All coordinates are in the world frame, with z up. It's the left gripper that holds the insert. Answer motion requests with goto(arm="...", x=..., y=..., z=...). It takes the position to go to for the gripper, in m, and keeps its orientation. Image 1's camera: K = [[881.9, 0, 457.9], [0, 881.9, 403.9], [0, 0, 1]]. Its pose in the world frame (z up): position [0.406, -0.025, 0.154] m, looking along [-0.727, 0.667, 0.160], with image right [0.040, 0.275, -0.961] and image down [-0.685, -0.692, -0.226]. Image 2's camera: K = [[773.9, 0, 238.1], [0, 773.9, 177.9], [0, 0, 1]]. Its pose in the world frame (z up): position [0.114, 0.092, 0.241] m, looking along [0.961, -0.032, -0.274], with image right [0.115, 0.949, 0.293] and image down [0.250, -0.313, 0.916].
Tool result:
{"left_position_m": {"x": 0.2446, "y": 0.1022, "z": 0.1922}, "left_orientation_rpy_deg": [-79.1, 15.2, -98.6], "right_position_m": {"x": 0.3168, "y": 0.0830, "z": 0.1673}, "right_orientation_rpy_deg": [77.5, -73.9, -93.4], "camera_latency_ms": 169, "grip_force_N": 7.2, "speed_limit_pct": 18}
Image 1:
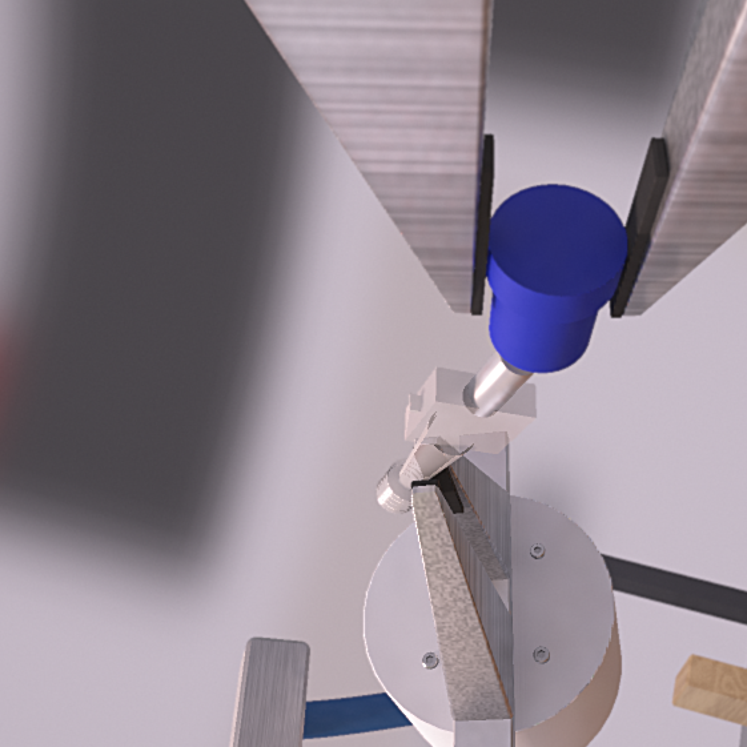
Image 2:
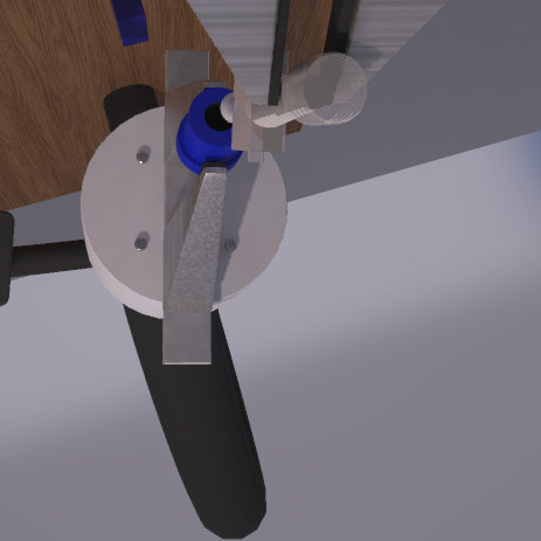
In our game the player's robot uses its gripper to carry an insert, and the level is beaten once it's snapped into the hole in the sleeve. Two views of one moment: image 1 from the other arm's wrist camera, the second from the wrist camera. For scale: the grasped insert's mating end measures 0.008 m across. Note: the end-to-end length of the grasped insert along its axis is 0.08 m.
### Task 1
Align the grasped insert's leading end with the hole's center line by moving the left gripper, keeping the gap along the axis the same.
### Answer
goto(arm="left", x=0.2440, y=0.1008, z=0.1894)
